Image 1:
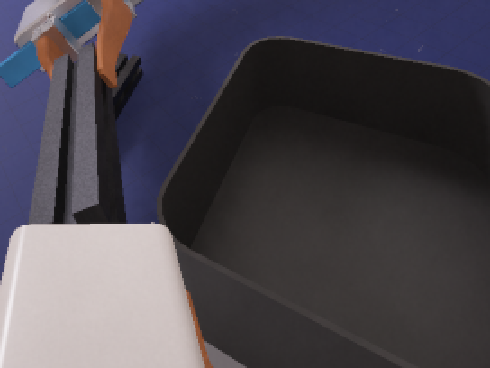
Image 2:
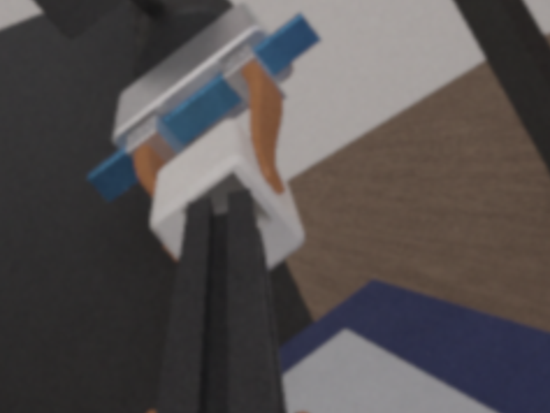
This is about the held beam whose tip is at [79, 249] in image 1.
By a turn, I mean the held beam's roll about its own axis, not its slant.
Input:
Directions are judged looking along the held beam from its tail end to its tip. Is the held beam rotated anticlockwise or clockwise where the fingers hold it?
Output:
Anticlockwise
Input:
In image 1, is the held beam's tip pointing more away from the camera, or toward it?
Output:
Toward
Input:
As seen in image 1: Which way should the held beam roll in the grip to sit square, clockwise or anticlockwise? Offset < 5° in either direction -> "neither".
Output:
Anticlockwise
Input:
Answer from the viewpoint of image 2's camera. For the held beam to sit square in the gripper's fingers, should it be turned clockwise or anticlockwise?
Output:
Clockwise
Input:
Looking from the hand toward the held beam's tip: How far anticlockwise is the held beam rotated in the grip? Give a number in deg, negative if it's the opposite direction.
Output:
13
